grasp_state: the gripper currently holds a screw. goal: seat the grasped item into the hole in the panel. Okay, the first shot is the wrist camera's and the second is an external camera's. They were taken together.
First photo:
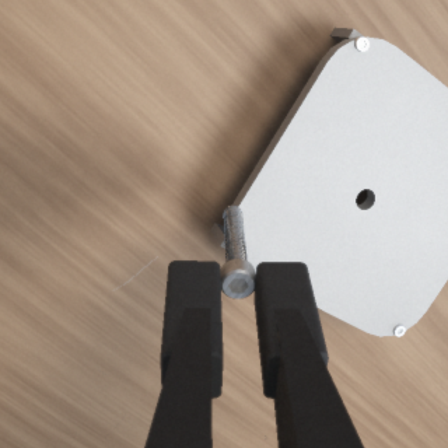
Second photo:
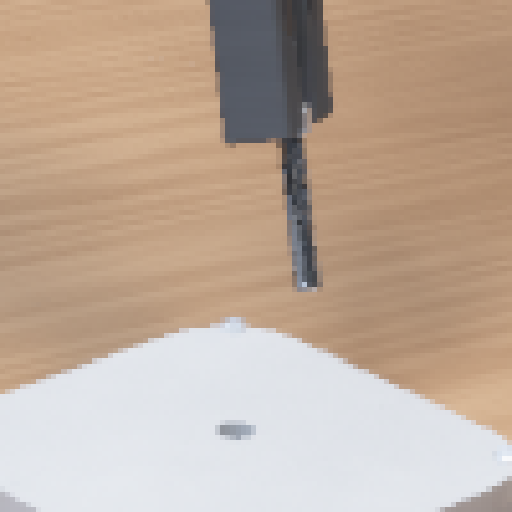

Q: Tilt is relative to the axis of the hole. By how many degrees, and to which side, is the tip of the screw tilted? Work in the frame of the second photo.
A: 8° to the right
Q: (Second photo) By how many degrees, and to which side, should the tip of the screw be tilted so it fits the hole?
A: 8° to the left
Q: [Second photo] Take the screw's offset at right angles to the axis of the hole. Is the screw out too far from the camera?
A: Yes
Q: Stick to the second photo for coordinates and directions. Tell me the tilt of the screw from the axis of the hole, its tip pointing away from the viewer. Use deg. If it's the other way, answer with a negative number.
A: -14
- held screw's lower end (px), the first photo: (233, 213)
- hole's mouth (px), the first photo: (365, 199)
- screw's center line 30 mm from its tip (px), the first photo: (238, 281)
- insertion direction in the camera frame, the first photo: [-0.21, -0.33, 0.92]
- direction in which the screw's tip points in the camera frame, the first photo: [-0.01, -0.52, 0.86]
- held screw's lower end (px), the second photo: (307, 288)
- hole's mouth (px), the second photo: (236, 430)
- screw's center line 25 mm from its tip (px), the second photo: (292, 144)
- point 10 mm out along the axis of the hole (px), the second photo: (237, 375)
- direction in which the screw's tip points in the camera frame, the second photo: [0.12, 0.98, 0.18]
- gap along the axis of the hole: 8 mm
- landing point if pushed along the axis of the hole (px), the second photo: (306, 331)
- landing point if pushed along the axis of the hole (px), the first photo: (225, 204)
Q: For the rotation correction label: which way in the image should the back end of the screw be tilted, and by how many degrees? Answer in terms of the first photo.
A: Right, 11°
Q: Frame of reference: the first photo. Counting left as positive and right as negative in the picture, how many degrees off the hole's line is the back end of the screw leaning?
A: 11°
